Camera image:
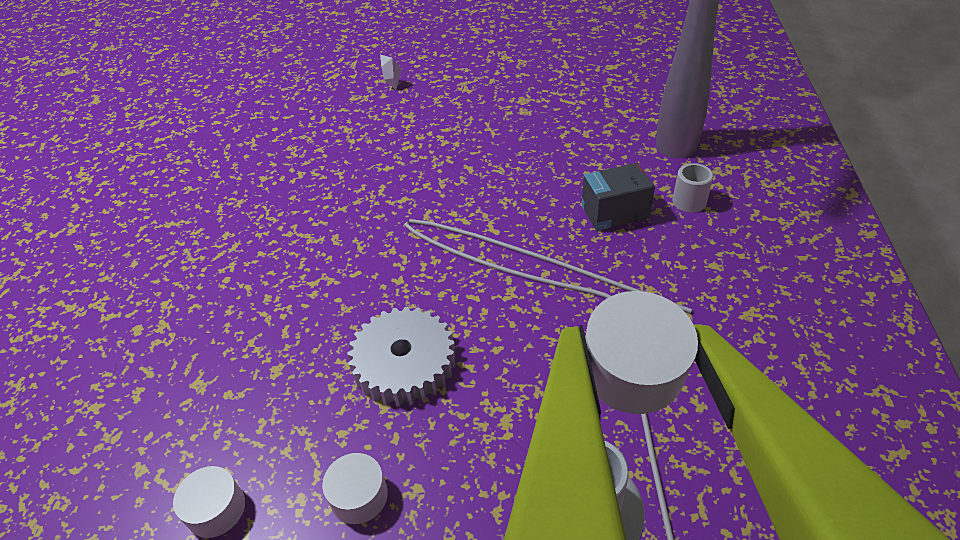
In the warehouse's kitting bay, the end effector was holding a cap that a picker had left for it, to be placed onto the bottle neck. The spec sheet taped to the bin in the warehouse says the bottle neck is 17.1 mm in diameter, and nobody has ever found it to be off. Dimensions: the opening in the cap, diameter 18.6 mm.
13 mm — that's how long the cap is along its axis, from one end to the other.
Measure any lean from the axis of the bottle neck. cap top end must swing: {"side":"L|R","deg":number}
{"side":"L","deg":2}
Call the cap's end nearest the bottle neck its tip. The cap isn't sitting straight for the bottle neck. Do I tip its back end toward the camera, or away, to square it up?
Away
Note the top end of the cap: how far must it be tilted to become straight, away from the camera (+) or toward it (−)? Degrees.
6°
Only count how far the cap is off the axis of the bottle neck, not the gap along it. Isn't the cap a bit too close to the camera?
No
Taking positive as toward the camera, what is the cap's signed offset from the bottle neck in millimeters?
-8.7 mm
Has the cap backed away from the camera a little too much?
Yes
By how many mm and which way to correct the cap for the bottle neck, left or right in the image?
4.9 mm left
